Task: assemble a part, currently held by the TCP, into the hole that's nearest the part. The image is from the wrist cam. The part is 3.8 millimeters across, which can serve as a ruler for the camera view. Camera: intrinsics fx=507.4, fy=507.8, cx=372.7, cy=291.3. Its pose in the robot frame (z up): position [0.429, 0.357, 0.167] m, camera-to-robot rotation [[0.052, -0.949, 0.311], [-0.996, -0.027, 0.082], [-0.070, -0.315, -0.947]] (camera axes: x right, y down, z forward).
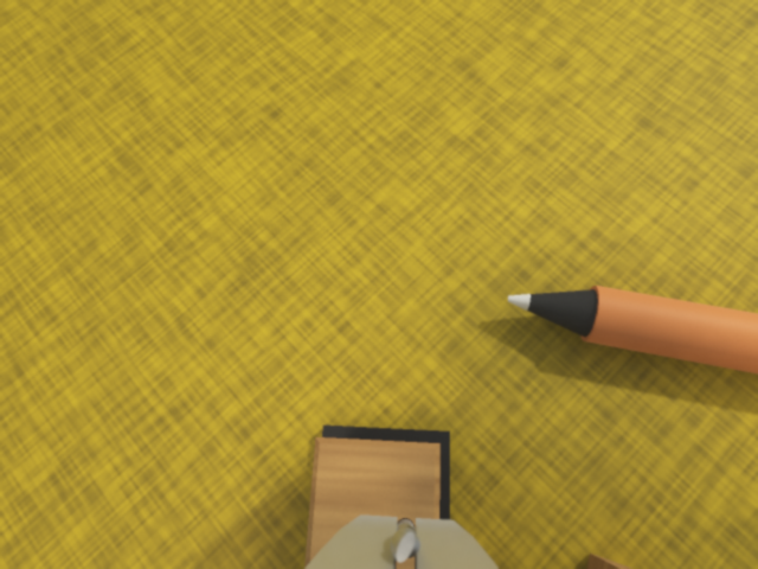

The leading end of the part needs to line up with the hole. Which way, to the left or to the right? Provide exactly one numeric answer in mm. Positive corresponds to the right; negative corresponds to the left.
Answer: 0.0

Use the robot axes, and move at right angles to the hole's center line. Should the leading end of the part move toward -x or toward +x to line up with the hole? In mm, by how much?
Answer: 0.0 mm

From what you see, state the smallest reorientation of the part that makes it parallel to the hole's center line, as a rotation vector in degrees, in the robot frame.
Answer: [0, -4, 0]

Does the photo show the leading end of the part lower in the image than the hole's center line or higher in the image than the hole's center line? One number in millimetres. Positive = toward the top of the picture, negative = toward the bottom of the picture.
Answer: 0.0

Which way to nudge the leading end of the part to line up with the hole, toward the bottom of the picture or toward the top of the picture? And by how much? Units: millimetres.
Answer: 0.0 mm

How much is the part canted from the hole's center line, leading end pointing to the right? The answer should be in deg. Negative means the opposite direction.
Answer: -1

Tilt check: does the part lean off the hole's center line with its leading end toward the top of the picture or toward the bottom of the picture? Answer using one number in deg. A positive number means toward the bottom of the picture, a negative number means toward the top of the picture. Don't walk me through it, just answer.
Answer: 4

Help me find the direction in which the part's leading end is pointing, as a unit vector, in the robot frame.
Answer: [-0.07, 0.01, -1.00]
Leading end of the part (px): [405, 528]
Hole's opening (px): [405, 528]
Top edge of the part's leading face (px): [405, 518]
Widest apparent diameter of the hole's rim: 21 px
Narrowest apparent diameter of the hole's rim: 19 px
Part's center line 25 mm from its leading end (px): [405, 535]
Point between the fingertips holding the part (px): [406, 531]
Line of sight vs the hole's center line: 7 degrees
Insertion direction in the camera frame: [0.07, 0.31, 0.95]
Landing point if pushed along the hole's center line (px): [405, 528]
